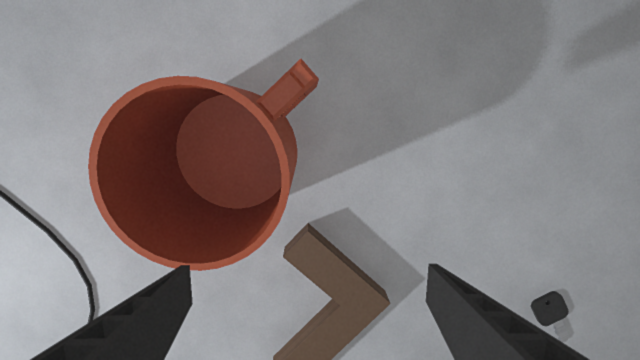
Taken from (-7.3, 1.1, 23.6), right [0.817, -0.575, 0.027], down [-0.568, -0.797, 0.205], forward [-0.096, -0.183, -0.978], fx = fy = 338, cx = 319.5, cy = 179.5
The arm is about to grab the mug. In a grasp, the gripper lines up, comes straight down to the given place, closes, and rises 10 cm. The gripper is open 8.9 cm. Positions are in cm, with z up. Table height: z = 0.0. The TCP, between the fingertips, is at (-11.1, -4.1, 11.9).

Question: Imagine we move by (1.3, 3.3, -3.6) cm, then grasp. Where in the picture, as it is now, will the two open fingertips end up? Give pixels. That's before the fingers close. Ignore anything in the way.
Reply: (192, 175) and (386, 175)

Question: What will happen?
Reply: It's held firmly, and lifts cleanly.

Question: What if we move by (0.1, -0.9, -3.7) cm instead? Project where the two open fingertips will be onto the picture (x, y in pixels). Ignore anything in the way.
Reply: (231, 259) and (413, 258)

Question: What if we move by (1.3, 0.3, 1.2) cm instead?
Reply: (202, 274) and (465, 272)

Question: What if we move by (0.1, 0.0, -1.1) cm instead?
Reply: (201, 269) and (419, 267)

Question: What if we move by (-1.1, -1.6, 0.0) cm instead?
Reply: (194, 330) and (422, 328)
